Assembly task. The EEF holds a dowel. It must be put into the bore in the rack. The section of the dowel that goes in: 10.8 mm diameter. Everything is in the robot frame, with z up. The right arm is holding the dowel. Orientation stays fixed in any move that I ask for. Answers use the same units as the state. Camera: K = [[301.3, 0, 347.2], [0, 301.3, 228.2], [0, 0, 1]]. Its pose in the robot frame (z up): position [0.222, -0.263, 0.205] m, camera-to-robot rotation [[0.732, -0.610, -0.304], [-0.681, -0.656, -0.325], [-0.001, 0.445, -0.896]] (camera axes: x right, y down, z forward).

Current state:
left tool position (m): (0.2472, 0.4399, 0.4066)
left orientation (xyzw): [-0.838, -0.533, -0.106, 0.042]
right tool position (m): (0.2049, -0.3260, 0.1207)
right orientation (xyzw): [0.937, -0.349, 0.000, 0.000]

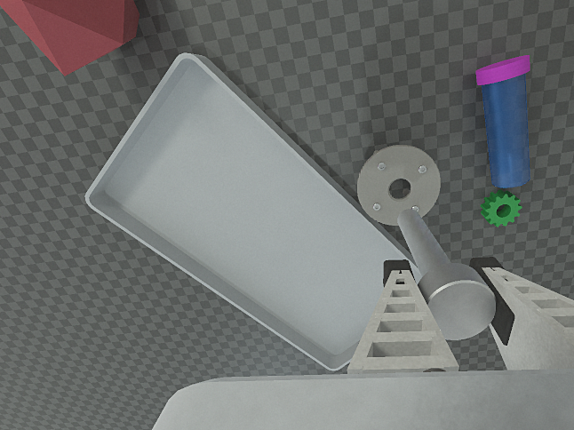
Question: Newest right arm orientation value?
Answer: [0.937, -0.349, 0.000, 0.000]

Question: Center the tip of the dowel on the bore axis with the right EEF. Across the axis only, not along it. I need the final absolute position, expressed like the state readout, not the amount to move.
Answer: (0.2071, -0.3275, 0.1207)

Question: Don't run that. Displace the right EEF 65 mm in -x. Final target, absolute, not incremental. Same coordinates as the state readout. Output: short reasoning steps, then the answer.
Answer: Now at (0.2049, -0.3260, 0.1207)
Move by (-0.0650, 0.0000, 0.0000)
x: 0.2049 - 0.0650 = 0.1399
y: -0.3260 + 0.0000 = -0.3260
z: 0.1207 + 0.0000 = 0.1207
Answer: (0.1399, -0.3260, 0.1207)
